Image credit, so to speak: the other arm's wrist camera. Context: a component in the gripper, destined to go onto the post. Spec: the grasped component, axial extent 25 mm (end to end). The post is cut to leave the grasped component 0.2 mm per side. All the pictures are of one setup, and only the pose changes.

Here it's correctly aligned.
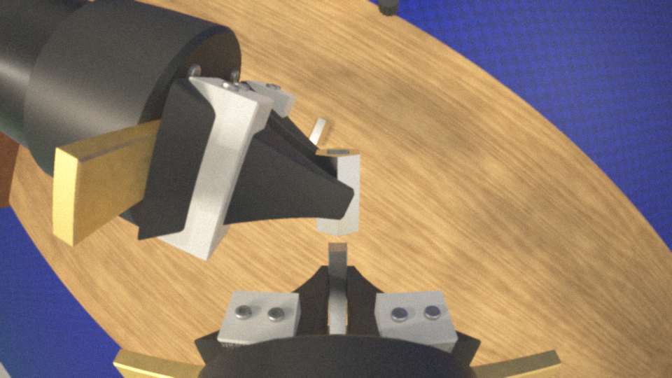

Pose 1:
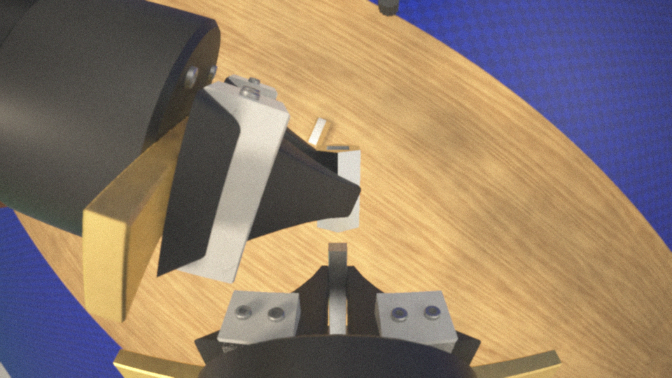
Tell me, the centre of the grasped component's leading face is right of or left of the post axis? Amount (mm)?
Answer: 0 mm
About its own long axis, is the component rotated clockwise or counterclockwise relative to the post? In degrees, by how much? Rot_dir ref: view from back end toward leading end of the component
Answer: 0 degrees
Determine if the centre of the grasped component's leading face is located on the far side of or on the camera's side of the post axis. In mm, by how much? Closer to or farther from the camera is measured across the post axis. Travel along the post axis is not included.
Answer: 0 mm
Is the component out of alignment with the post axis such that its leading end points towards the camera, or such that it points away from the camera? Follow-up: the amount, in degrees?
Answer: 0 degrees
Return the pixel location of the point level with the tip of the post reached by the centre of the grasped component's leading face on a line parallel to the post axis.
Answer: (338, 246)

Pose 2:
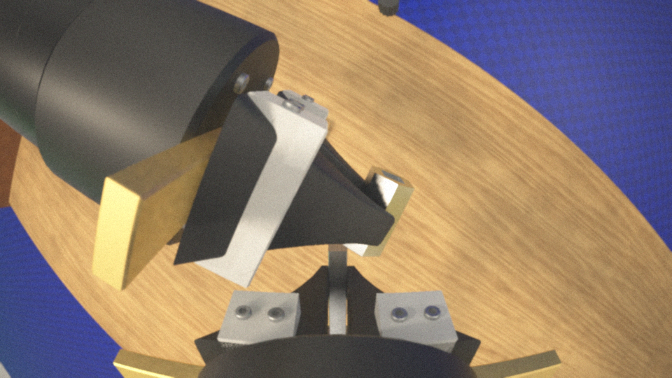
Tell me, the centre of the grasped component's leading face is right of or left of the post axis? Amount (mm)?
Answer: 7 mm right
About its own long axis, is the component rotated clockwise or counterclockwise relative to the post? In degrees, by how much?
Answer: 1 degree counterclockwise
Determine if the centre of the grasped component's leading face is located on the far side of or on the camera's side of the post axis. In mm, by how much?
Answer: 4 mm to the camera's side
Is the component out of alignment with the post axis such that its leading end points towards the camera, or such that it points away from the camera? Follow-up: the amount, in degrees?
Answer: 0 degrees
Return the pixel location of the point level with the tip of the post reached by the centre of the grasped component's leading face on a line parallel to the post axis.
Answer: (359, 252)

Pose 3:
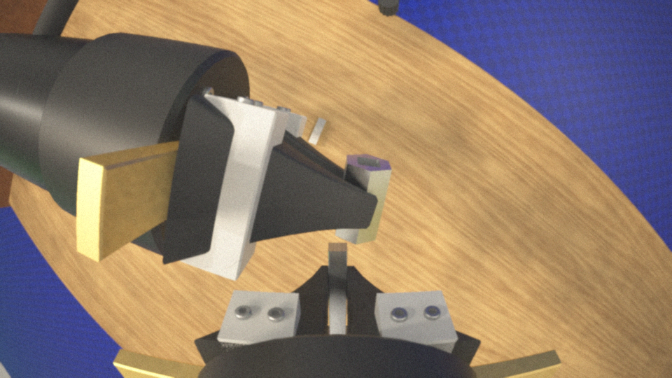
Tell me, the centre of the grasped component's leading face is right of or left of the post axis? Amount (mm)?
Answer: 6 mm right
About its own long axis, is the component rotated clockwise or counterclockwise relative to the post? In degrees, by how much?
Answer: 0 degrees
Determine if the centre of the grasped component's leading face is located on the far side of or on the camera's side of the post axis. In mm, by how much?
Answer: 0 mm
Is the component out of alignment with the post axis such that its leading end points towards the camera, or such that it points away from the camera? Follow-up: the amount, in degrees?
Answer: 7 degrees away
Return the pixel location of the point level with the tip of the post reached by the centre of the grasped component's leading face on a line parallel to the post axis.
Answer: (354, 246)

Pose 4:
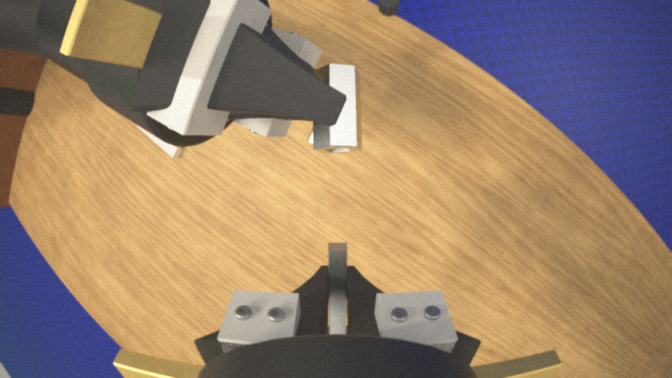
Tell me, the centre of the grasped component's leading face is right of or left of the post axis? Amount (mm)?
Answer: 0 mm
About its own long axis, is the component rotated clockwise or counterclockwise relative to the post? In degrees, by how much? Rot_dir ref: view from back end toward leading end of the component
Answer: 16 degrees clockwise
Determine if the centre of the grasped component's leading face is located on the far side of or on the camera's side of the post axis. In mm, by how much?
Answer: 2 mm to the camera's side
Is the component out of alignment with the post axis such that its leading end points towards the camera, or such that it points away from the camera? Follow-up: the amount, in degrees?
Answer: 20 degrees towards
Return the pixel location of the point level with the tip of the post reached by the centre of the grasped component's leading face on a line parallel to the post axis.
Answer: (337, 249)

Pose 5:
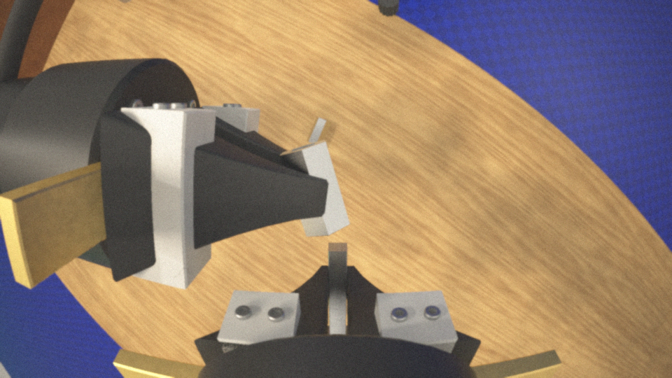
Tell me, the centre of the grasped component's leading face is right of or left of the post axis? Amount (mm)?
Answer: 3 mm left
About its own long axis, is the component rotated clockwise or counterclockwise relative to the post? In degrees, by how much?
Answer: 4 degrees counterclockwise
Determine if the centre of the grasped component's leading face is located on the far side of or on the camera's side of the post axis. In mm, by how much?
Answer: 8 mm to the camera's side
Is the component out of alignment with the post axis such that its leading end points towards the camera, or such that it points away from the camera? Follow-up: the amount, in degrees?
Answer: 4 degrees towards
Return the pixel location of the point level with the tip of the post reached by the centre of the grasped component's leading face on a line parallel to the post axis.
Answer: (328, 259)

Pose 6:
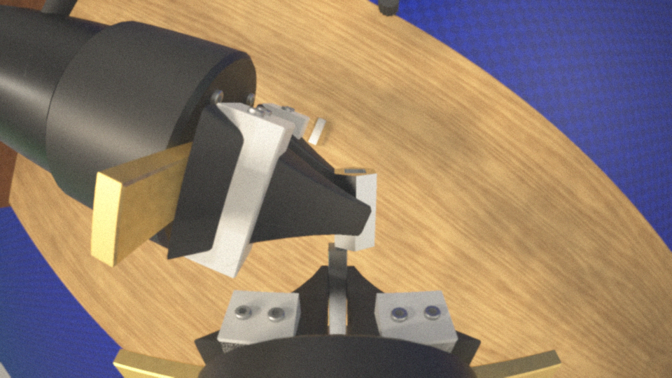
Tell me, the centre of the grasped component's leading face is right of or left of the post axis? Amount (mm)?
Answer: 5 mm right
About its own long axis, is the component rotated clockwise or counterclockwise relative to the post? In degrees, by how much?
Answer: 0 degrees
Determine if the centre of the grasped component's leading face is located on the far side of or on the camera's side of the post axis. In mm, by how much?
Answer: 2 mm to the far side
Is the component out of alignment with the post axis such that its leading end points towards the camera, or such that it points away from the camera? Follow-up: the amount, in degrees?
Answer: 3 degrees towards
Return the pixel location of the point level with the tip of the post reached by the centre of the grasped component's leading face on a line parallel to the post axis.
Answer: (354, 243)

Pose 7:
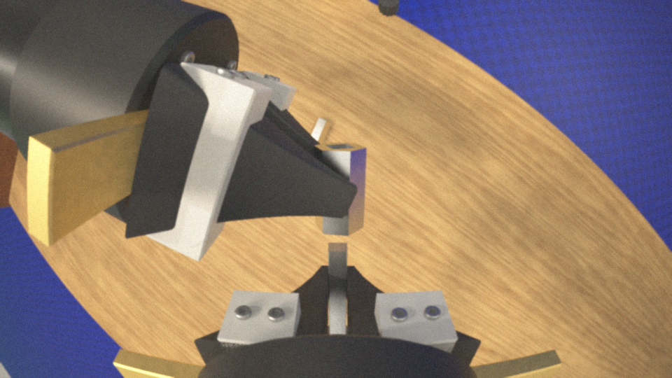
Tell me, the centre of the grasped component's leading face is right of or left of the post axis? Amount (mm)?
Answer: 0 mm
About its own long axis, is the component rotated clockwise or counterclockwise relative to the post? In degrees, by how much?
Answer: 20 degrees counterclockwise
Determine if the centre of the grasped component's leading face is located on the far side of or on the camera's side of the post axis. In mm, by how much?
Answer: 5 mm to the camera's side
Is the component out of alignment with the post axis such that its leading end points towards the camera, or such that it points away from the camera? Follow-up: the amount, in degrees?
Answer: 0 degrees
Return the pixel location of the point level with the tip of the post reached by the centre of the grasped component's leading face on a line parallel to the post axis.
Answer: (339, 254)
